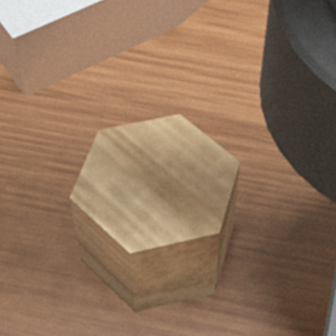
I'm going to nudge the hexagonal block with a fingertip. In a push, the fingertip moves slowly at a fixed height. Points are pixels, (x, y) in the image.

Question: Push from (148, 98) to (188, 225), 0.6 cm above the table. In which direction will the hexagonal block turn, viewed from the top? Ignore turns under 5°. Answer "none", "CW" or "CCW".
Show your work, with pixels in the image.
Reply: In the image, it goes mostly down.
The center of mass is at (157, 212). Projected to the push's height, it's at (158, 233).
The push's line passes right of the center of mass.
Pushing down, right of the center of mass, turns it clockwise.
Answer: CW
